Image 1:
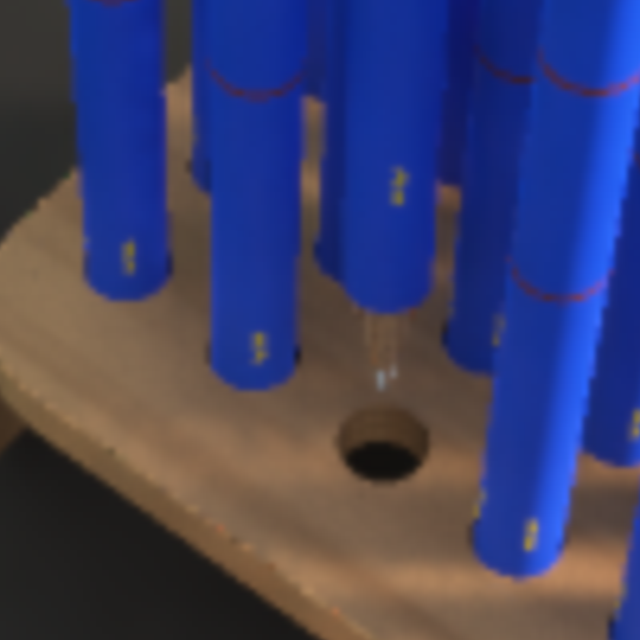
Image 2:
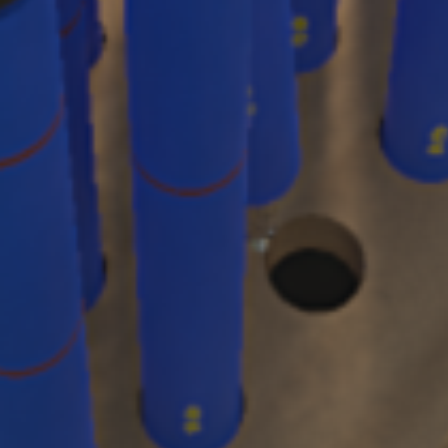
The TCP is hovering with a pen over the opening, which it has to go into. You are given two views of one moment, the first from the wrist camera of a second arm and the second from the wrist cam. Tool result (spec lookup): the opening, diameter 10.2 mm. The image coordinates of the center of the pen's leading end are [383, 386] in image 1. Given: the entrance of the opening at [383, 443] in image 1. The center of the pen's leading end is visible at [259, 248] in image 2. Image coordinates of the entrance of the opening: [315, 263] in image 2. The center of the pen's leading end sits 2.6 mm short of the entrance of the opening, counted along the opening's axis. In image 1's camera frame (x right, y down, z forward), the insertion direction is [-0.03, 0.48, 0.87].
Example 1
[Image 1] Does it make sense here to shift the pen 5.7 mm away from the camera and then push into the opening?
Not yet. That move goes the wrong way. Swing the pen's top 3.6 degrees toward the camera, pivoting on its bottom. Move the pen 5.7 mm toward the camera. Then push it straight in.
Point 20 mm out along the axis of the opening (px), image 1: [392, 335]
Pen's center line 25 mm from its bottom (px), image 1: [389, 233]
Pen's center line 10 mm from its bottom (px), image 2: [254, 199]
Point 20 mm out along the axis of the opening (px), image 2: [323, 161]
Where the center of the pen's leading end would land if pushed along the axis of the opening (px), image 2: [258, 260]
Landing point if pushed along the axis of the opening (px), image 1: [382, 400]

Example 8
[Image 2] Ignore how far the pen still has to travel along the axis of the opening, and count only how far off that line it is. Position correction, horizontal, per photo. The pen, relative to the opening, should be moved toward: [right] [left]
Right

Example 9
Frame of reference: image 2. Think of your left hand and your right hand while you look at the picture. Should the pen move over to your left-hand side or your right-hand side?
It should move over to the right-hand side.
